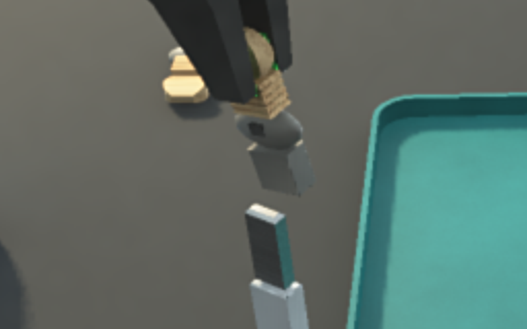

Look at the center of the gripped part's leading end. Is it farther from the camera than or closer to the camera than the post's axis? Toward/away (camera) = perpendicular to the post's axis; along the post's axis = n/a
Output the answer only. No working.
farther

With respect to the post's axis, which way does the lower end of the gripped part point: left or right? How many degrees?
right, 10 degrees

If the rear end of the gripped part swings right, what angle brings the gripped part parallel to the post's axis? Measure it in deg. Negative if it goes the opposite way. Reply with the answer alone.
10

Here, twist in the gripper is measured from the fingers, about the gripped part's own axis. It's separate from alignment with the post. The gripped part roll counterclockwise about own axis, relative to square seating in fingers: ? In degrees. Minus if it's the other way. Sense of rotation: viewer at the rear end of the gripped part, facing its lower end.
0
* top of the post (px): [264, 210]
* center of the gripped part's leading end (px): [289, 184]
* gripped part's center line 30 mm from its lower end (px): [262, 108]
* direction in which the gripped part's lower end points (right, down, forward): [0.19, 0.78, 0.60]
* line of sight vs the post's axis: 55 degrees
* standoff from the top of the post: 1.8 mm
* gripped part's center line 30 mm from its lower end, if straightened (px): [278, 109]
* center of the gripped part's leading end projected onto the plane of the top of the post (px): [290, 189]
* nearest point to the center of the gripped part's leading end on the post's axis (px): [263, 206]
